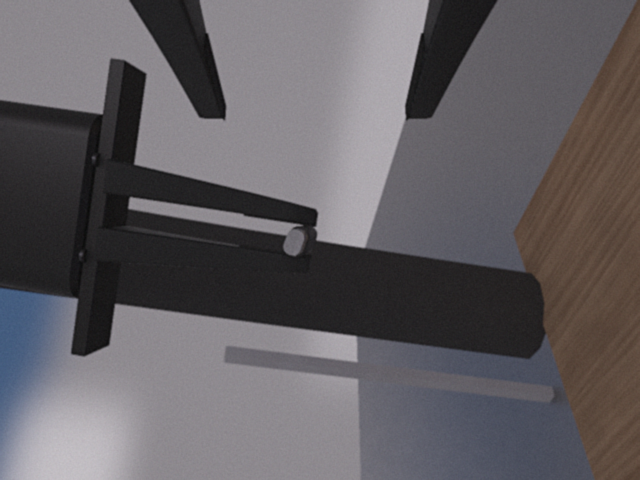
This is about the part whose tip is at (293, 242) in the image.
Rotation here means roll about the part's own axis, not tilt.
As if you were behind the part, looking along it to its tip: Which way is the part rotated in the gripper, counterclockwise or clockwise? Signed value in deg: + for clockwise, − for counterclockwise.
-12

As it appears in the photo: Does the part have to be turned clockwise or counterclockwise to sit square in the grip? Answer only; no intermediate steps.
Counterclockwise

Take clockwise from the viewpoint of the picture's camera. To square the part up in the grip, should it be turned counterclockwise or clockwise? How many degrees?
Counterclockwise, 12 degrees
